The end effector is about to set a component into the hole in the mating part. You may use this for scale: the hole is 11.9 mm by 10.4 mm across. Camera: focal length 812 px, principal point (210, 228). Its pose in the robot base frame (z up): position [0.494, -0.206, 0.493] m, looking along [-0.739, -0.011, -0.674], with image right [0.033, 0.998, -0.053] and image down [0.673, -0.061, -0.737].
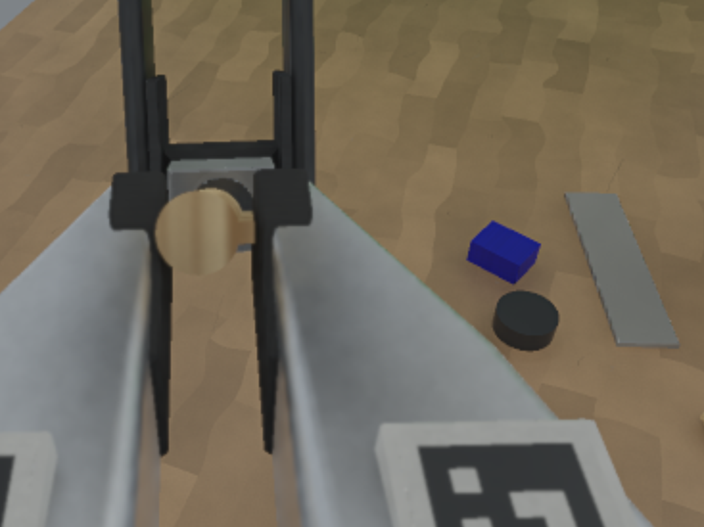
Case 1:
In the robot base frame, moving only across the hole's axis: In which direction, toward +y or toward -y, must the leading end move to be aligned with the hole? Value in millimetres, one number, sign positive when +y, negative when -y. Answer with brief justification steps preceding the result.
Move to the right ≈ 1.6 mm, along [0.05, 1.00, -0.04]
Move toward the bottom of the picture ≈ 0.4 mm, along [0.49, -0.06, -0.87]
y: 1.6 × 1.0 + 0.4 × -0.06 = 1.6 mm
So: 1.6

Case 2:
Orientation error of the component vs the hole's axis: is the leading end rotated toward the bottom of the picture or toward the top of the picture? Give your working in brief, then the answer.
Leading end at (211, 220)
20 mm back along its center line: (202, 228)
If it were straight, that would be at (208, 255)
The difference has a component of 26.6 px toward the top of the picture
At about 8.05 px/mm, that's 26.6 / 8.05 = 3.3 mm
Its tail end leans asin(3.3 / 20) = 9° that way, so its leading end points toward the bottom of the picture
So: Down

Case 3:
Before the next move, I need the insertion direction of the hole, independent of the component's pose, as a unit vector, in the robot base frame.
[-0.87, 0.02, -0.49]

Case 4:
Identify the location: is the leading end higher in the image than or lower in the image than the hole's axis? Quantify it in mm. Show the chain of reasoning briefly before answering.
Leading end at (211, 220), hole at (222, 211)
Gap along the axis ≈ 8.3 mm
Pushed straight in, it lands at (212, 209)
Its miss has a component of 2.5 px toward the top of the picture
Scale that way ≈ 6.32 px/mm
Offset = 2.5 / 6.32 = 0.4 mm
So: Higher, 0.4 mm

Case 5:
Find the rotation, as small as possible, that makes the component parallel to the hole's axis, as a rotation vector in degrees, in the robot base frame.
[0, 10, 1]

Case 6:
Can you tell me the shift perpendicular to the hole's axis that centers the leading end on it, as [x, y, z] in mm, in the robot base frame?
[0.3, 1.5, -0.4]

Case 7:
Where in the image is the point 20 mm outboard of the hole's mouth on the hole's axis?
(221, 242)

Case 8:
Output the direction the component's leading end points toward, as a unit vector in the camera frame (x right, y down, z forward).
[0.05, -0.06, 1.00]
